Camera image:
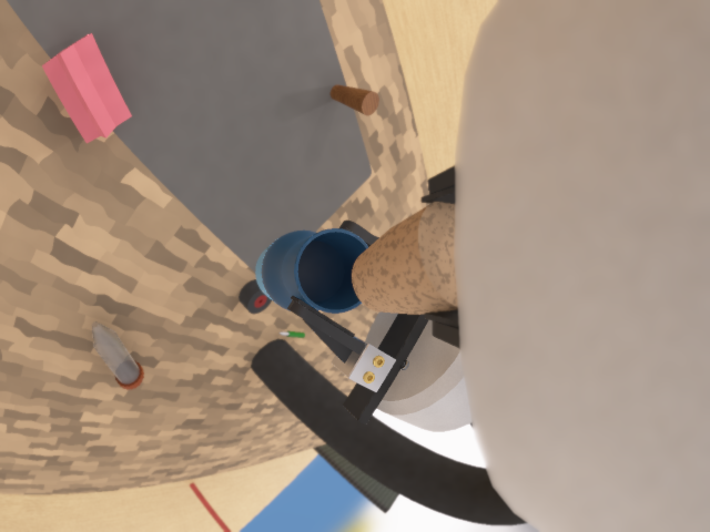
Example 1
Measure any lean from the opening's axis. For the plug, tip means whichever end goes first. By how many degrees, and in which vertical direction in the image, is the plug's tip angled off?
12.9° down
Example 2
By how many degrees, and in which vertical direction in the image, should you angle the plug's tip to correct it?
12.9° up
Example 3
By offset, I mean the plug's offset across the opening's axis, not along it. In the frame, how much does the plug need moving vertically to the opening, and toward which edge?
3.4 mm, toward the top edge
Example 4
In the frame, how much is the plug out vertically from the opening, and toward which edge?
3.4 mm, toward the bottom edge
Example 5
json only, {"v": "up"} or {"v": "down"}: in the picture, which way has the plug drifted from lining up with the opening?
{"v": "down"}
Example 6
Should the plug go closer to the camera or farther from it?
Closer
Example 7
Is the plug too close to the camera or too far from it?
Too far
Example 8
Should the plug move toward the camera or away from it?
toward
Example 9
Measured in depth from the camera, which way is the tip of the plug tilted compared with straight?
Toward the camera
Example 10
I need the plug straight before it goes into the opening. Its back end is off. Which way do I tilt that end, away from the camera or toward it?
Toward the camera.
